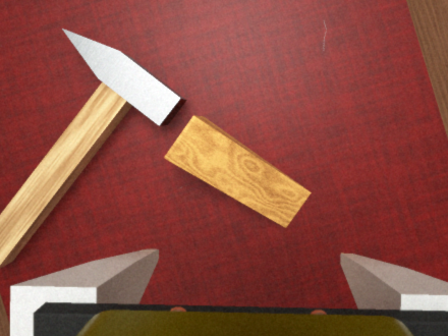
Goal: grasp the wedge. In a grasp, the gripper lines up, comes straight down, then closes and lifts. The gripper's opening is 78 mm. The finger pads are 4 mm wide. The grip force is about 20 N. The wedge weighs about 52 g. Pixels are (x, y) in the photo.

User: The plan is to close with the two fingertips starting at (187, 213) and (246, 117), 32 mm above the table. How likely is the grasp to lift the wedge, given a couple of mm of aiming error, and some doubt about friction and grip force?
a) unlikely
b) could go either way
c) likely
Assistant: b
